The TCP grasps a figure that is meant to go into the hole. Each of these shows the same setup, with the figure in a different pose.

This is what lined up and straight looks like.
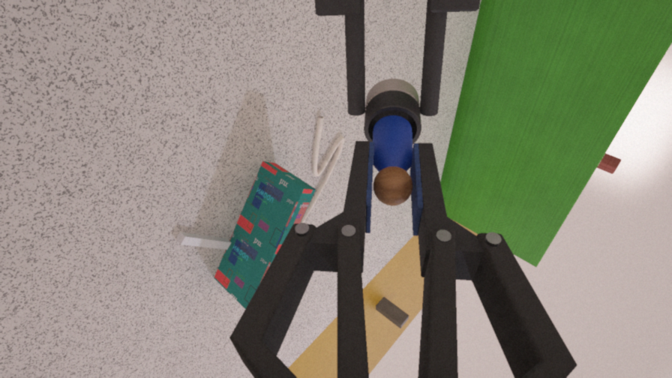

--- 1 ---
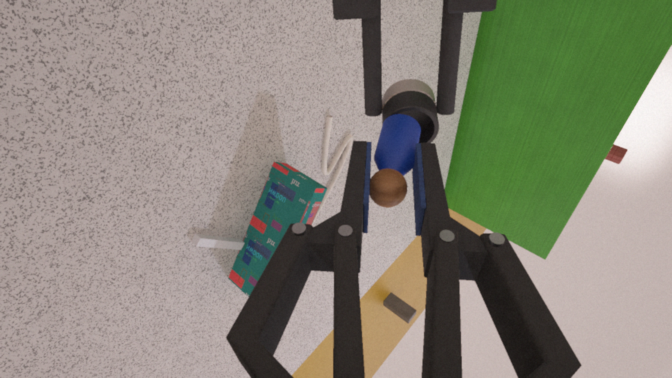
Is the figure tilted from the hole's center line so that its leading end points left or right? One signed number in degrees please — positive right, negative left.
+11
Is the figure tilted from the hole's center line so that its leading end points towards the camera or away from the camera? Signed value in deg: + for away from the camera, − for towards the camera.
-3
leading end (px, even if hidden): x=401, y=128

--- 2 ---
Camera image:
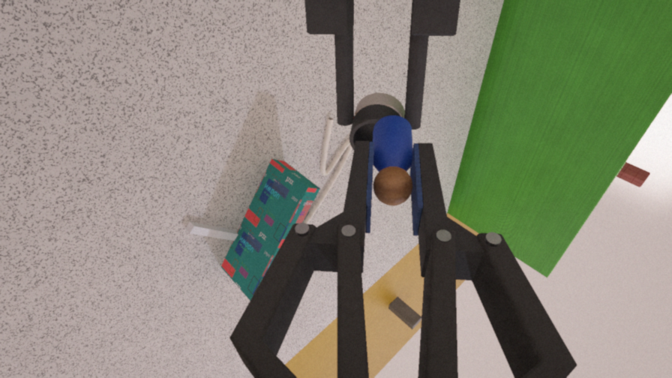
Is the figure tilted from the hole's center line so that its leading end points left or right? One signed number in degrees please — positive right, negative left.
-5
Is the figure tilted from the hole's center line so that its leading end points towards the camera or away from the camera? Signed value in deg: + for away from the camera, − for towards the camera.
+1
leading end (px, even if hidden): x=392, y=130

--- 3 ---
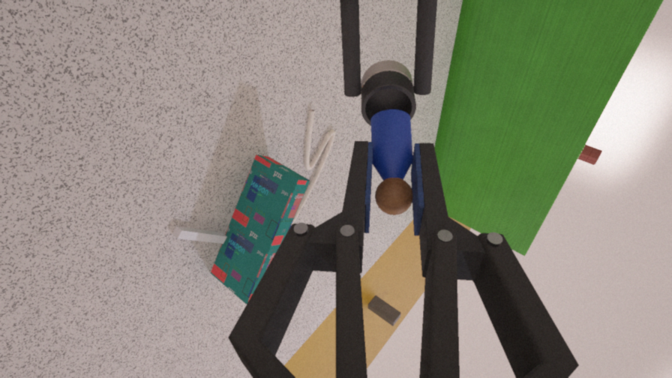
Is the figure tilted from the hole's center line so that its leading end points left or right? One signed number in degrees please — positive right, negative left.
+2
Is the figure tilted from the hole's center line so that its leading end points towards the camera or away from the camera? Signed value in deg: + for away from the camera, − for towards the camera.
-25
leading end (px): x=390, y=119

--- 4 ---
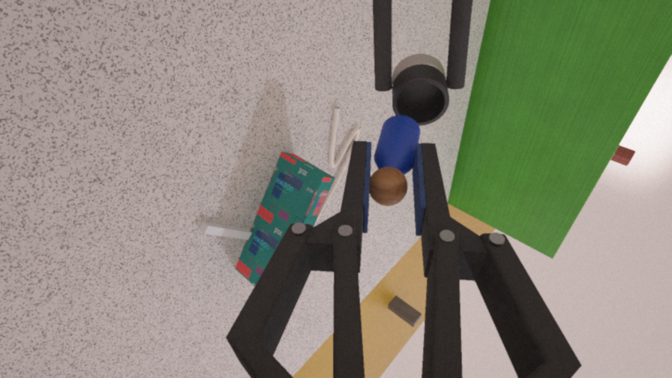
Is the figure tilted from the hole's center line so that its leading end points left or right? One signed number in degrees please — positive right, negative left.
+10
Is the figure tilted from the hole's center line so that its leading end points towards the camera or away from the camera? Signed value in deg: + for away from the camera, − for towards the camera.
0
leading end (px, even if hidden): x=401, y=130

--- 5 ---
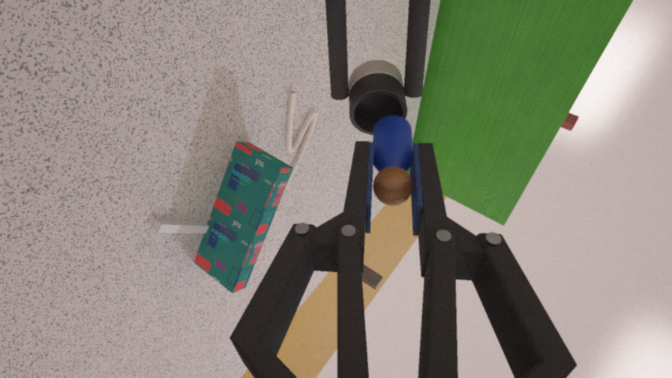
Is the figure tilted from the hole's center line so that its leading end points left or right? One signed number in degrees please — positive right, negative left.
+4
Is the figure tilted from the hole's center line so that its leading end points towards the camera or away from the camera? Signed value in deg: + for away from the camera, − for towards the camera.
+6
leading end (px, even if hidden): x=392, y=130

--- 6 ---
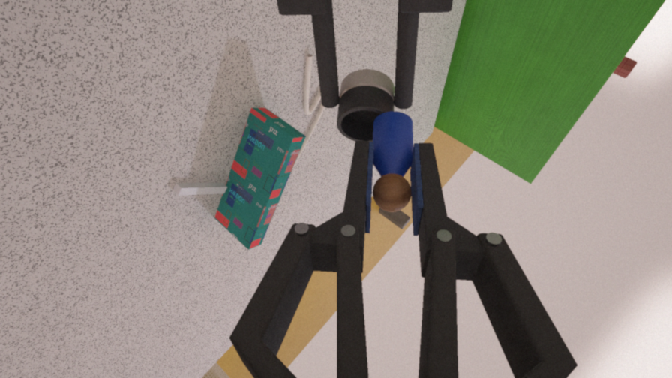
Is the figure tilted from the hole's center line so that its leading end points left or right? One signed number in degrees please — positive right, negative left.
0
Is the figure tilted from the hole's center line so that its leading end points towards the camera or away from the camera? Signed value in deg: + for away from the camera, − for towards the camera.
0
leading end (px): x=393, y=123

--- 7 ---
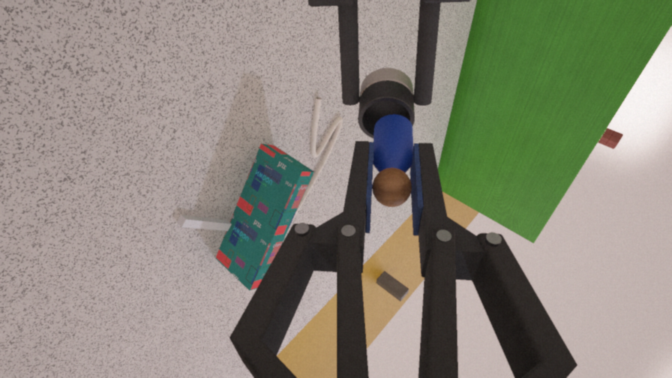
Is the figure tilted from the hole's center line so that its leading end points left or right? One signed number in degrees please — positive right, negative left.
+1
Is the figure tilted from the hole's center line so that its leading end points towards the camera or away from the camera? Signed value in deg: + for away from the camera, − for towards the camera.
+1
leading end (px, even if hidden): x=393, y=129
